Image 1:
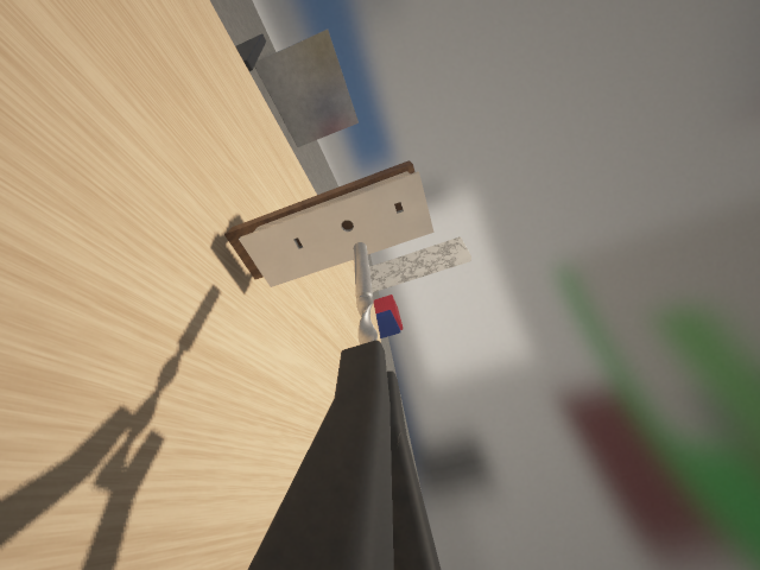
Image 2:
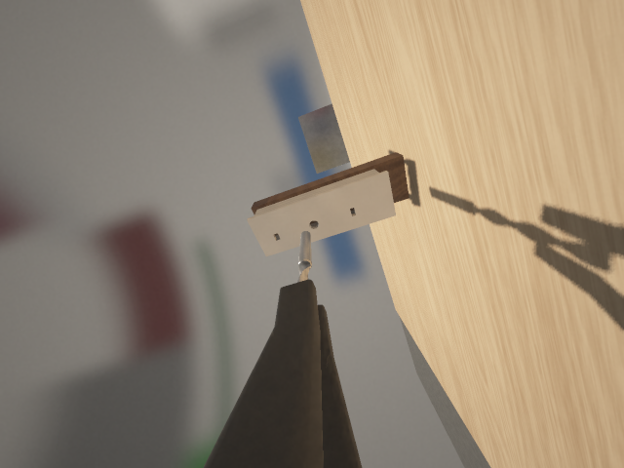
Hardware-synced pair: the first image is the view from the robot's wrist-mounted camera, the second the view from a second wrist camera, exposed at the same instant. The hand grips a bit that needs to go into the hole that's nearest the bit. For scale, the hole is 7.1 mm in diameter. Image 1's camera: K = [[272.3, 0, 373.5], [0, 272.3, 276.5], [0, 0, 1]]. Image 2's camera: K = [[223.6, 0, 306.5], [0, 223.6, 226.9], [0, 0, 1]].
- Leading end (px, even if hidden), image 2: [305, 235]
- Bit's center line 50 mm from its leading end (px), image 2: [304, 276]
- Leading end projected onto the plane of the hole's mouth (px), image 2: [304, 220]
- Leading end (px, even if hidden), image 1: [360, 247]

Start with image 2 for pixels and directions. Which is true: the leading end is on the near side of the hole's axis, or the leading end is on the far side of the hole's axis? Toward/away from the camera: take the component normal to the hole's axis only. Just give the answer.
Near side

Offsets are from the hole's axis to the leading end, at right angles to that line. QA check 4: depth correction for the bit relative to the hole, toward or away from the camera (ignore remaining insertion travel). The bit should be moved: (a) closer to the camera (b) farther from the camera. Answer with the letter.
b

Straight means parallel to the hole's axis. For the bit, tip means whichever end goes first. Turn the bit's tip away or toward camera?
toward
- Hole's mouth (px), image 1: [347, 226]
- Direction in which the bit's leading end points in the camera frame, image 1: [-0.09, -0.60, 0.79]
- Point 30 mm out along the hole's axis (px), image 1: [345, 248]
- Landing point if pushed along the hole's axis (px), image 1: [359, 231]

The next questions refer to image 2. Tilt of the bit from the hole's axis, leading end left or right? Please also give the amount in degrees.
Right, 1 deg

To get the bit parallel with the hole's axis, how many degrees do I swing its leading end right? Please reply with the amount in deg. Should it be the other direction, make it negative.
-1
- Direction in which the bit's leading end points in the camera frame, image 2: [0.00, -0.35, 0.94]

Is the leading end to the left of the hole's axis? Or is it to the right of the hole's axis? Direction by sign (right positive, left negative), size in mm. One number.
-7

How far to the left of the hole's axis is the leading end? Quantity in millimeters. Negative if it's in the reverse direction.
7
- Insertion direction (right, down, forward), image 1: [-0.05, -0.51, 0.86]
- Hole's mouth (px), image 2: [314, 224]
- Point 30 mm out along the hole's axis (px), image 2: [316, 245]
